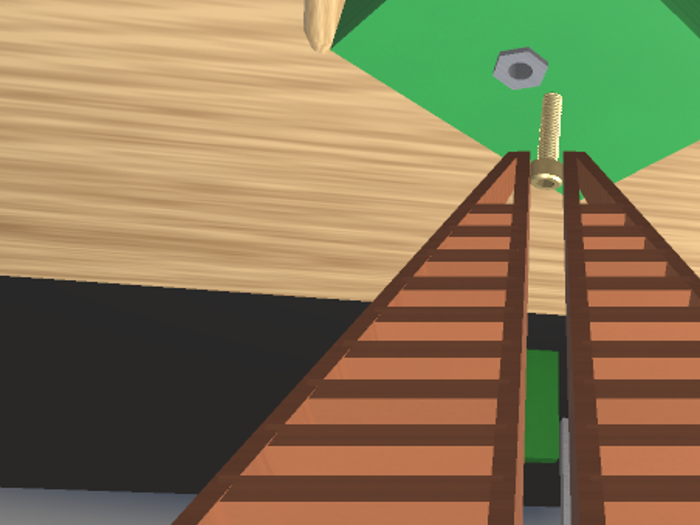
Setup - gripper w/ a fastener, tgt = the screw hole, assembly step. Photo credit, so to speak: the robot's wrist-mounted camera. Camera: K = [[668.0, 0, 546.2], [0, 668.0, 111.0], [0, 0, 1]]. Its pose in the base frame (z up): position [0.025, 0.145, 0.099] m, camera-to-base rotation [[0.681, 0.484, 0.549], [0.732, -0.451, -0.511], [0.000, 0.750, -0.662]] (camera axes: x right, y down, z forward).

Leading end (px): (552, 97)
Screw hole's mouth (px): (520, 71)
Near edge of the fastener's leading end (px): (553, 91)
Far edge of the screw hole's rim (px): (520, 79)
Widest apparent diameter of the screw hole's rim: 25 px
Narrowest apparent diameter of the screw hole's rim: 17 px
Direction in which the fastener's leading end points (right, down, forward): [0.08, -0.84, 0.53]
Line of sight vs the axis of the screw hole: 45°
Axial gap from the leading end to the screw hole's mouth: 0.0035 m
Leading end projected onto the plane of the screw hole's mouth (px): (552, 85)
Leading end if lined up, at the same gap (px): (519, 83)
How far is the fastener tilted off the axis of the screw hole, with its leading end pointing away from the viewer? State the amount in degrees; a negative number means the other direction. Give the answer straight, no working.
-9
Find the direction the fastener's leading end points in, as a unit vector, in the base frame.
[-0.06, 0.16, -0.98]
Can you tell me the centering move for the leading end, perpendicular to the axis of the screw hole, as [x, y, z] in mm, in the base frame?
[-7.3, -2.1, 0.0]
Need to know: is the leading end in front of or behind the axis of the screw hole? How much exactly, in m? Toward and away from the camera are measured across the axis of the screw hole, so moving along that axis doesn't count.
0.0038 m behind
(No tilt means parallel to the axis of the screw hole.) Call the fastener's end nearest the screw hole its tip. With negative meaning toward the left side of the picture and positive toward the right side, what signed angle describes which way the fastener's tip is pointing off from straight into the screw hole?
+4°
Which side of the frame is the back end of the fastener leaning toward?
Left
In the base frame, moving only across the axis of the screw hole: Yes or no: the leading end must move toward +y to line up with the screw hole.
No
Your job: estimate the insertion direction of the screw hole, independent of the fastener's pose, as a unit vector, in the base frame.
[0.00, 0.00, -1.00]
